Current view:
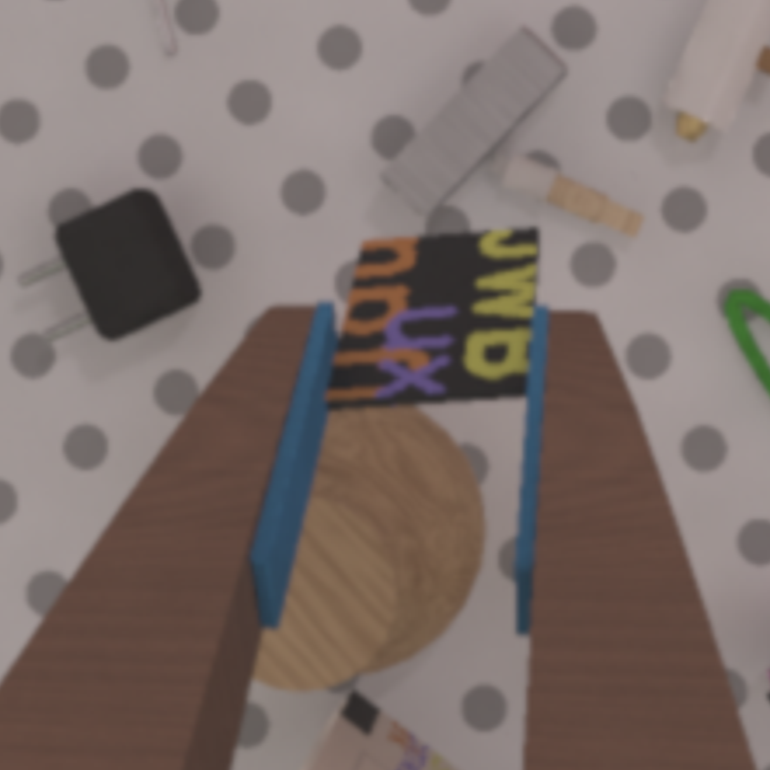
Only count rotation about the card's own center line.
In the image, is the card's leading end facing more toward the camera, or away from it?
away
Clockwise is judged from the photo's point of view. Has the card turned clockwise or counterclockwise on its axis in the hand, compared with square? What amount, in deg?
7 deg counterclockwise
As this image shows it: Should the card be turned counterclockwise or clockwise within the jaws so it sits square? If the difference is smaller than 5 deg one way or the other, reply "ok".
clockwise
